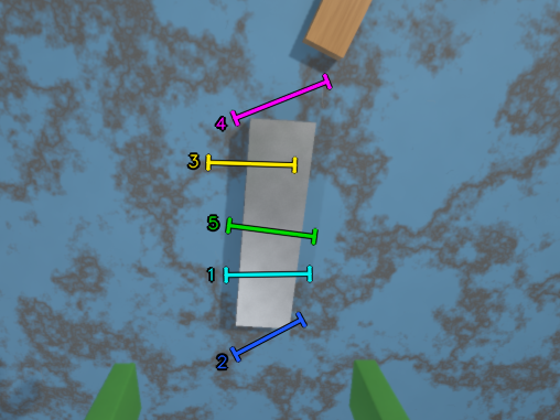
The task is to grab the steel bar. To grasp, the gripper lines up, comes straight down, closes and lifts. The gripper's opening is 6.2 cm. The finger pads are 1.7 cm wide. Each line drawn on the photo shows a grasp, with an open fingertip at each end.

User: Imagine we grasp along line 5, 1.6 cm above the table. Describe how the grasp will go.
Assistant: It's held firmly, and lifts cleanly.
